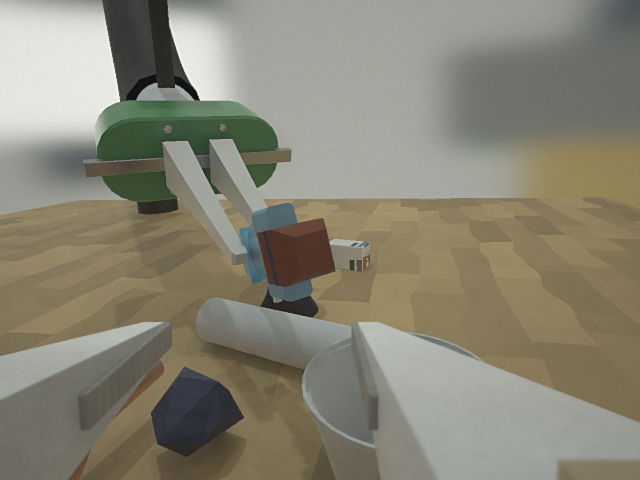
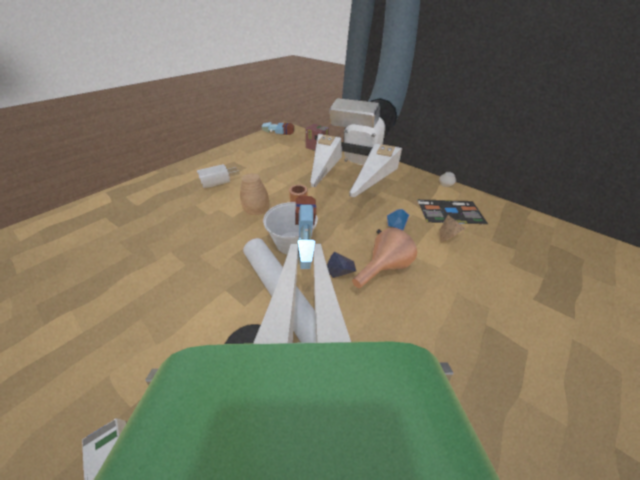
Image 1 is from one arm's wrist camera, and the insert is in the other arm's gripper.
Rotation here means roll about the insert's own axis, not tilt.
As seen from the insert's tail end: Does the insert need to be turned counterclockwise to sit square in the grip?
Yes
